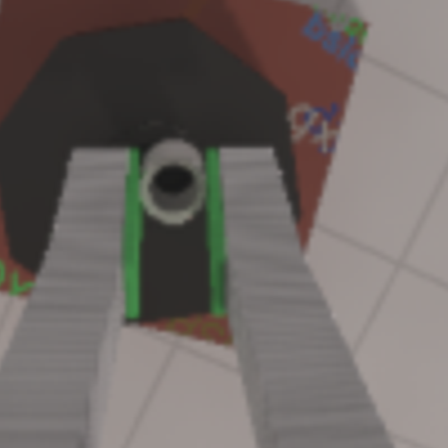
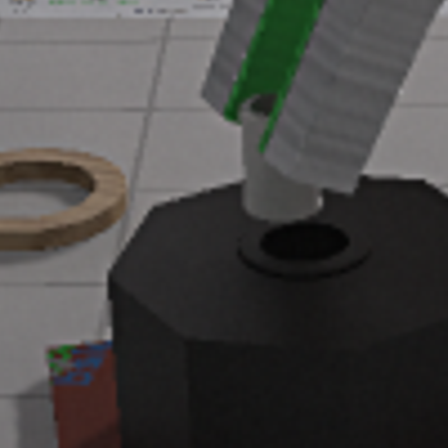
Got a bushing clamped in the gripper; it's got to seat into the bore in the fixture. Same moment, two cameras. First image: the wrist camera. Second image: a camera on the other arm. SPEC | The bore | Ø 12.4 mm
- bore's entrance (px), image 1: (156, 177)
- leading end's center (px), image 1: (173, 171)
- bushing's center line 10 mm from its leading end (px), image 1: (173, 182)
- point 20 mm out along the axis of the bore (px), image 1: (154, 200)
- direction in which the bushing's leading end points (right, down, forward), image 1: [-0.01, -0.22, 0.98]
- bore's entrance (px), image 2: (304, 241)
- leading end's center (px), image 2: (283, 204)
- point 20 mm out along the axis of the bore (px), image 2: (299, 108)
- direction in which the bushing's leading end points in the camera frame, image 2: [-0.02, 0.88, 0.47]
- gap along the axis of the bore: 5 mm
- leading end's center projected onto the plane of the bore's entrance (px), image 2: (284, 235)
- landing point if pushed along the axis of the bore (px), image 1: (173, 167)
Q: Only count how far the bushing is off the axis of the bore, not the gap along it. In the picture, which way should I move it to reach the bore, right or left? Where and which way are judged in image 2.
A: right
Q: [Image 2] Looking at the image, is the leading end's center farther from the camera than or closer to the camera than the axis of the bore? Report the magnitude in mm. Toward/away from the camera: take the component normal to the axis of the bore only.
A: farther, 2 mm
